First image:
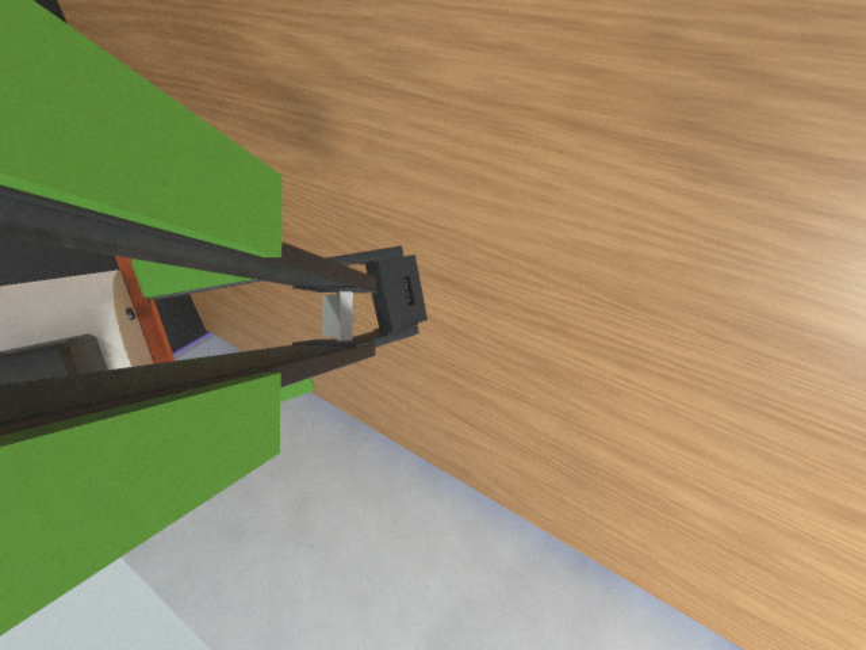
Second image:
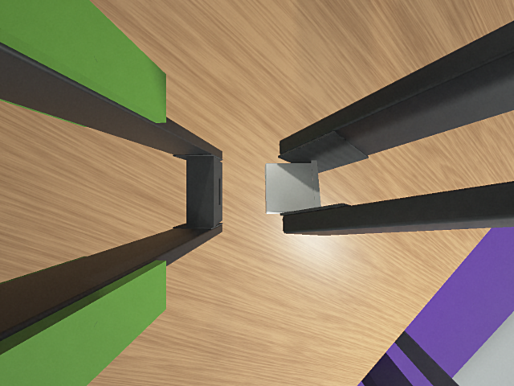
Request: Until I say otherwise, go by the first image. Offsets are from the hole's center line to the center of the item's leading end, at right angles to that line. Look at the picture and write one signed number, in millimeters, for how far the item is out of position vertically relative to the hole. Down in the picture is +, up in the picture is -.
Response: +10.9 mm
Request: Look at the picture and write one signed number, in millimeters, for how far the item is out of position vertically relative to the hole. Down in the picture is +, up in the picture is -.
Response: +10.9 mm
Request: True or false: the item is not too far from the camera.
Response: True
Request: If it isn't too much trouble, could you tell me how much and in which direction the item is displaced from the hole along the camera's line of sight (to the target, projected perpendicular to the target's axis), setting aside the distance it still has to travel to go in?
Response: 61.2 mm toward the camera
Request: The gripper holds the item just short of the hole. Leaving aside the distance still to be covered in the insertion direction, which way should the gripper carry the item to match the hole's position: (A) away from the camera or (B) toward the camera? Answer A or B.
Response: A
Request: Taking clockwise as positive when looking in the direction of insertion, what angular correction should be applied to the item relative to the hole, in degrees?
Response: -15.2°
